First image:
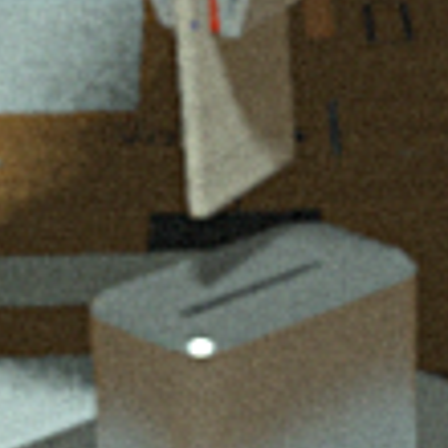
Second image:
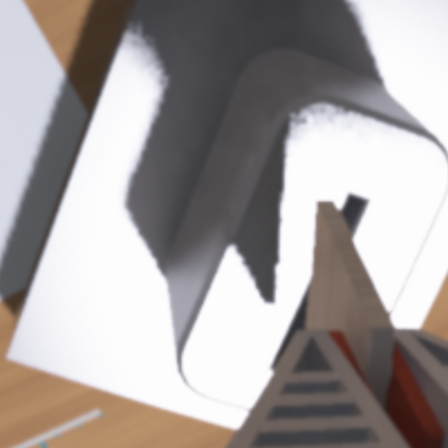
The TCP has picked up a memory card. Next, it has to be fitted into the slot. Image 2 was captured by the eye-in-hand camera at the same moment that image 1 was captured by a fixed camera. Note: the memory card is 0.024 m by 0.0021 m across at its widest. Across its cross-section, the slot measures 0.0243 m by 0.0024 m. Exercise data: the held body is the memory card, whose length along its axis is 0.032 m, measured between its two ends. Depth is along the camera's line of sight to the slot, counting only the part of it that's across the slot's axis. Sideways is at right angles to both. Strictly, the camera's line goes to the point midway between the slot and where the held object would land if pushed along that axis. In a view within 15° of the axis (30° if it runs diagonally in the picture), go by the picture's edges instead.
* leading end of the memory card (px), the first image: (244, 186)
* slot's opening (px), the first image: (252, 285)
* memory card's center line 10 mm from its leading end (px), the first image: (239, 111)
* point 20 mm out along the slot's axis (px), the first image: (248, 139)
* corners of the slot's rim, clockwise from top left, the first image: (175, 309), (314, 257), (327, 262), (187, 315)
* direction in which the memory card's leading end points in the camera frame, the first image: [0.05, 0.89, 0.45]
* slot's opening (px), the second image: (318, 287)
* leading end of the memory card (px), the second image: (316, 302)
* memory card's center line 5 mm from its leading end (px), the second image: (323, 321)
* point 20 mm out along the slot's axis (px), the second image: (353, 364)
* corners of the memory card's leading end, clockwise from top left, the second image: (314, 198), (334, 198), (317, 397), (299, 397)
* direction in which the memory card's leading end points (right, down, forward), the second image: [0.06, -0.23, 0.97]
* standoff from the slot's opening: 11.9 mm
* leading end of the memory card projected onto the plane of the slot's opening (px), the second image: (298, 260)
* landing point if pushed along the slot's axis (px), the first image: (246, 272)

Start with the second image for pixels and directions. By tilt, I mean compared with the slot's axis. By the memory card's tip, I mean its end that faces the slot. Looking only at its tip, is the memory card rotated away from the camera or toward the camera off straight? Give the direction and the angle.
Away from the camera, 2°

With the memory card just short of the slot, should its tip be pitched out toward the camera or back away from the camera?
Out toward the camera

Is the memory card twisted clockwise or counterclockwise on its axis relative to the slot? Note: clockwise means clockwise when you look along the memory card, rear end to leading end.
counterclockwise

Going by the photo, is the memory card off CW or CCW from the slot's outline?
It's off 19° CCW.

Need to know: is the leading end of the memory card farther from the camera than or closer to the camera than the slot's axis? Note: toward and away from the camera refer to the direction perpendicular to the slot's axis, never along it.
closer

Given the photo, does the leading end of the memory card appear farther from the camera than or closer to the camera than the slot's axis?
closer

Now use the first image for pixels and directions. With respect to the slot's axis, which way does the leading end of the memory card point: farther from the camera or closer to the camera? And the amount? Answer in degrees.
2 degrees closer

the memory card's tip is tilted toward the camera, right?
yes
